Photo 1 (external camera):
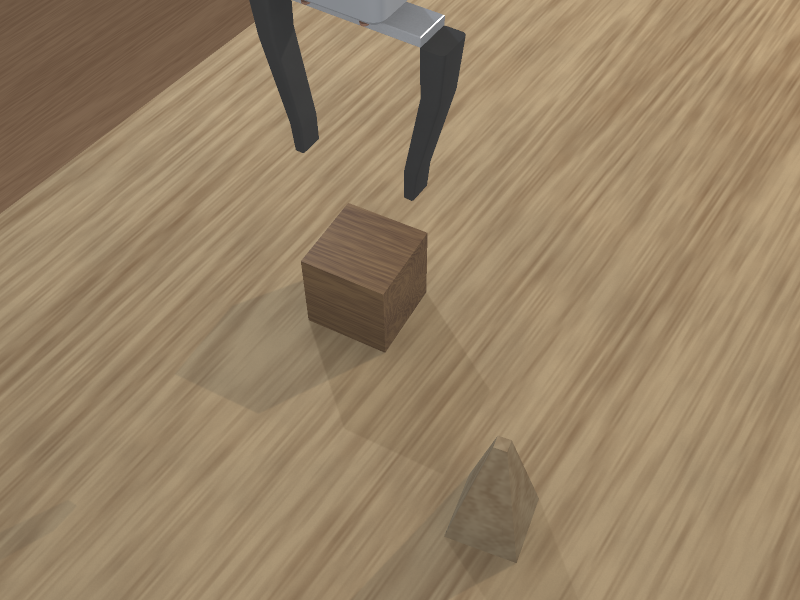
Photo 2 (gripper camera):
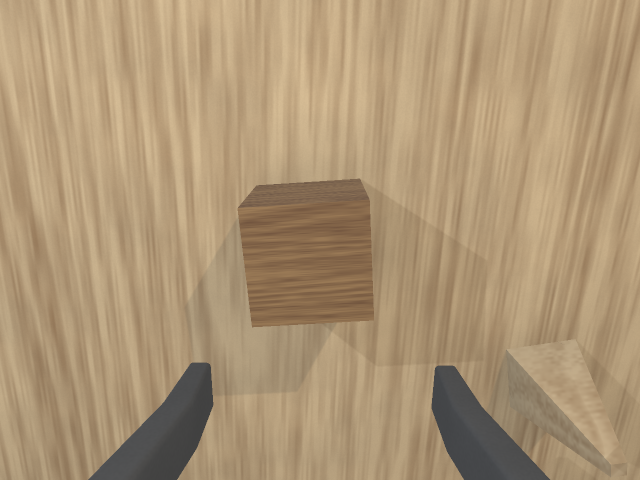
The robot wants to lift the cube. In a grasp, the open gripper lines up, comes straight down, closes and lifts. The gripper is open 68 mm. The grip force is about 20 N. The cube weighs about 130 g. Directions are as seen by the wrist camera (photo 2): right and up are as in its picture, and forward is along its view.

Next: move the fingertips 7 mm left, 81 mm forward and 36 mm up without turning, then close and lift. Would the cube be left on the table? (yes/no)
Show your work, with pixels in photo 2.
Open fingertips: (237, 259) and (377, 260)
Their height above the table: 52 mm
Way in: clear.
The fingers overlap it by 8 mm from their tips.
Width at the pads: 60 mm
Once gripped, the pads press on it about 5° from head-on.
Weight: about 130 g
Center of mass: (310, 247), 0 mm horizontally from the middle of where it's gripped
The pads can hold that.
Answer: no

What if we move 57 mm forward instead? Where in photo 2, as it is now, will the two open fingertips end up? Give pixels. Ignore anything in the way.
(243, 343) and (400, 345)

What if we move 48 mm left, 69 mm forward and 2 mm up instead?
(144, 333) and (292, 335)

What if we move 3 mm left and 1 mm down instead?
(202, 389) and (423, 392)
